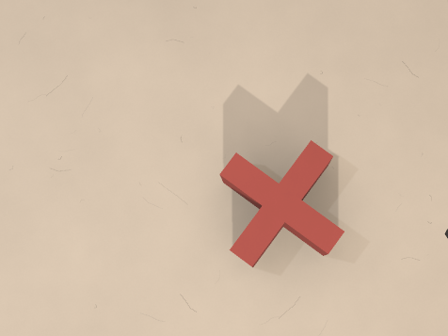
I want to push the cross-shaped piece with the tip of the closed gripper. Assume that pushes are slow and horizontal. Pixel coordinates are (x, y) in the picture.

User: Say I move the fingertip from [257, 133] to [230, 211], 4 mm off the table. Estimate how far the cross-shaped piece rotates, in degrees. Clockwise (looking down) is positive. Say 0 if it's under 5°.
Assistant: -47

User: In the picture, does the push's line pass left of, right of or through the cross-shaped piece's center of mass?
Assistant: Left of it

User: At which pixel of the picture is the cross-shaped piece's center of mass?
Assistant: [281, 206]
